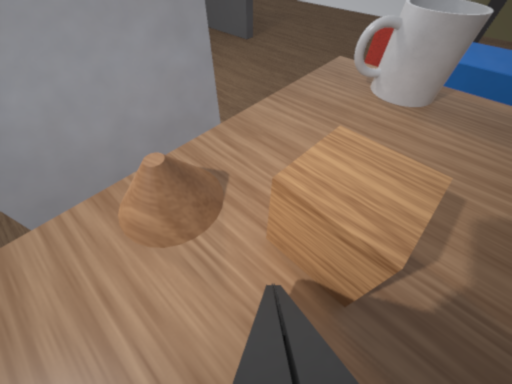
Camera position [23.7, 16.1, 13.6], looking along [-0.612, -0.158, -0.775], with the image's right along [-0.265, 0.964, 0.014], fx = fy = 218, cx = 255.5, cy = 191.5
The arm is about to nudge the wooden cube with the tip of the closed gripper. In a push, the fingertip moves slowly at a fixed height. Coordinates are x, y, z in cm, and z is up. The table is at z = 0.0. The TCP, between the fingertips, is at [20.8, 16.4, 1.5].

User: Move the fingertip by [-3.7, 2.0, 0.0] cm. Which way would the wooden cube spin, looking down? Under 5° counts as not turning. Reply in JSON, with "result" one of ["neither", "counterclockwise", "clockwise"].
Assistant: {"result": "neither"}

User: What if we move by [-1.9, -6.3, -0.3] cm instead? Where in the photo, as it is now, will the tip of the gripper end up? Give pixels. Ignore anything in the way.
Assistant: [178, 239]
